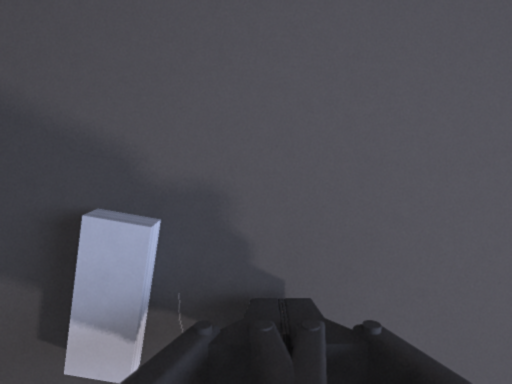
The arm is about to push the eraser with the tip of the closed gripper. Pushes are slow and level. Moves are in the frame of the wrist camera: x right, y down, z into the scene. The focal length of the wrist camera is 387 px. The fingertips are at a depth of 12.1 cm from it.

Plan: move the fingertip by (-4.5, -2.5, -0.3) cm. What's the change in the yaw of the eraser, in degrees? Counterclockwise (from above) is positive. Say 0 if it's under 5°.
36

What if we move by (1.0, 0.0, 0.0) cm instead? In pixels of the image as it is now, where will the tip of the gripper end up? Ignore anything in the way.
(313, 325)

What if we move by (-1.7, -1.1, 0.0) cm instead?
(226, 290)

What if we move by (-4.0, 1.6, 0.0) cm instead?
(151, 376)
